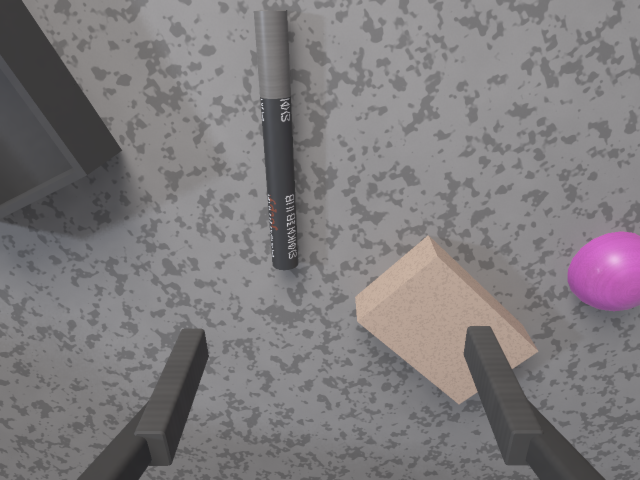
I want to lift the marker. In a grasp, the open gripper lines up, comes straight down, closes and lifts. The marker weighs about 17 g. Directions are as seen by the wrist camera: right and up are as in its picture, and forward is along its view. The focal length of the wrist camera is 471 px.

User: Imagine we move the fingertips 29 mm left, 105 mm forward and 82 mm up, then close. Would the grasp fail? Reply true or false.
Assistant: false

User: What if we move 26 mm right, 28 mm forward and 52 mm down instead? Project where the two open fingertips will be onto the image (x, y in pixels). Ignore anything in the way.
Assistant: [291, 460] and [510, 459]

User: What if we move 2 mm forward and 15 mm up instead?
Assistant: [208, 295] and [462, 293]

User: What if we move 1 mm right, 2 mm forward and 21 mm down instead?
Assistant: [212, 403] and [466, 402]

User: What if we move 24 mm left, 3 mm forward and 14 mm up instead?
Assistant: [138, 300] and [389, 297]

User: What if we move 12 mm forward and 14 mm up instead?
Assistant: [214, 296] and [454, 294]

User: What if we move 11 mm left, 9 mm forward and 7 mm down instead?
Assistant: [181, 358] and [424, 356]
